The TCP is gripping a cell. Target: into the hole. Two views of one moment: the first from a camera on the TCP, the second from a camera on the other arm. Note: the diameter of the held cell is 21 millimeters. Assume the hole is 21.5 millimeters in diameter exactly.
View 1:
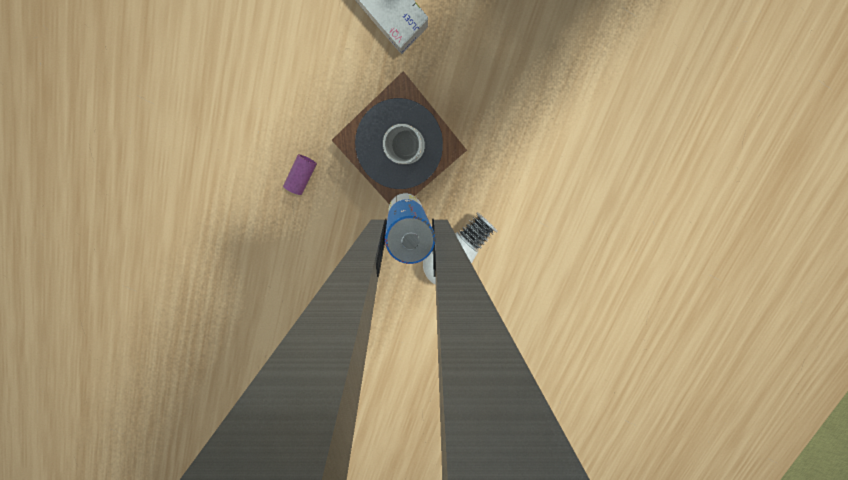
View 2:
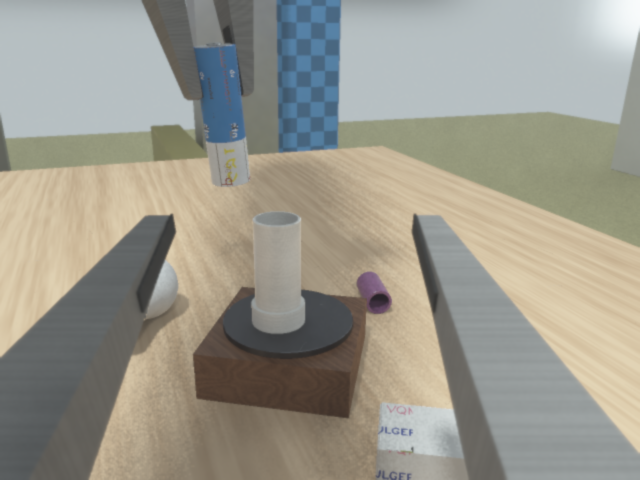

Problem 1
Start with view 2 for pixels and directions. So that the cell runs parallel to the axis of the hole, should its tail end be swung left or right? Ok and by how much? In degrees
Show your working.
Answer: Tip at (231, 181)
50 mm back along its center line: (219, 87)
If it were straight, that would be at (226, 86)
The difference has a component of 7.4 px left
At about 1.99 px/mm, that's 7.4 / 1.99 = 3.7 mm
Its tail end leans asin(3.7 / 50) = 4° that way, so its tip points right
So: 4 degrees right
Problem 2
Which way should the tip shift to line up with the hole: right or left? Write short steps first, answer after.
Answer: Tip at (231, 181), hole at (276, 218)
Gap along the axis ≈ 11.1 mm
Pushed straight in, it lands at (232, 200)
Its miss has a component of 43.9 px left
Scale that way ≈ 1.91 px/mm
Offset = 43.9 / 1.91 = 23.0 mm
So: Right
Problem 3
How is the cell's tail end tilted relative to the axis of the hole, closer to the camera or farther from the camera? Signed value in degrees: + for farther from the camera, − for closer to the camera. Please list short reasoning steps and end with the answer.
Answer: If it were straight, the cell would be seen about 75° from end-on
It's seen about 73° from end-on
Its tail end leans 75 - 73 = 2° closer to the camera, so its tip points farther from the camera
So: -2
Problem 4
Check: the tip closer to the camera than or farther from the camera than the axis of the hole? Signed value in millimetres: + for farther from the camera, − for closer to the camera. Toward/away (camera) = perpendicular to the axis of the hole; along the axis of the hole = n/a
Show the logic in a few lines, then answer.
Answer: Tip at (231, 181), hole at (276, 218)
Gap along the axis ≈ 11.1 mm
Pushed straight in, it lands at (232, 200)
Its miss has a component of 18.7 px farther from the camera
Scale that way ≈ 0.57 px/mm
Offset = 18.7 / 0.57 = 32.8 mm
So: 32.8
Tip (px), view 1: (405, 210)
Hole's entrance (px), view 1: (402, 144)
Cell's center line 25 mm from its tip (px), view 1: (406, 218)
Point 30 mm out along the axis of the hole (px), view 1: (398, 143)
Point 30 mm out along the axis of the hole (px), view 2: (275, 159)
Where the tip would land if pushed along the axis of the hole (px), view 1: (406, 207)
